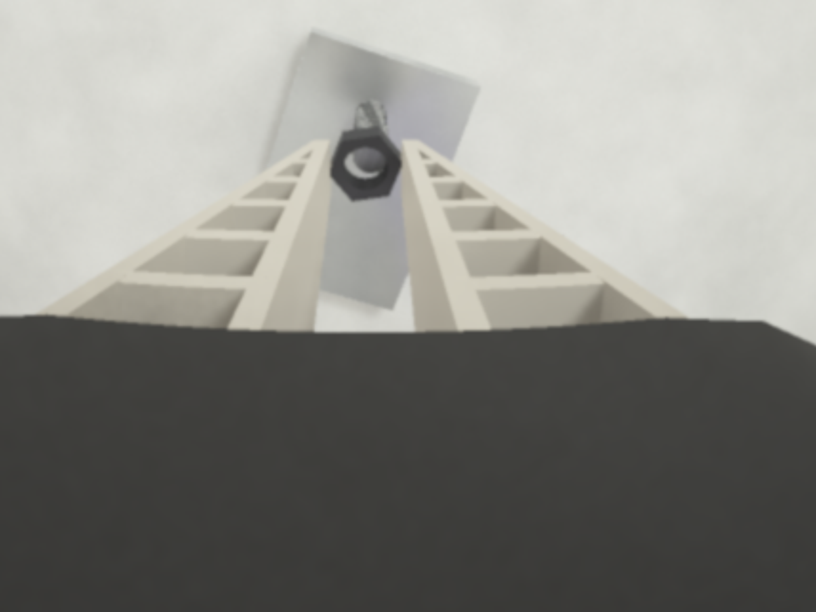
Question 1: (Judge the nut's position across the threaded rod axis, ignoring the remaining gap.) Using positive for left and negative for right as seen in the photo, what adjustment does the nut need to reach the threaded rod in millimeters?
-1.5 mm
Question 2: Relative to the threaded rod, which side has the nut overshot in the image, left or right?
Left
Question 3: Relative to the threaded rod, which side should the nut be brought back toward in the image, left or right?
Right
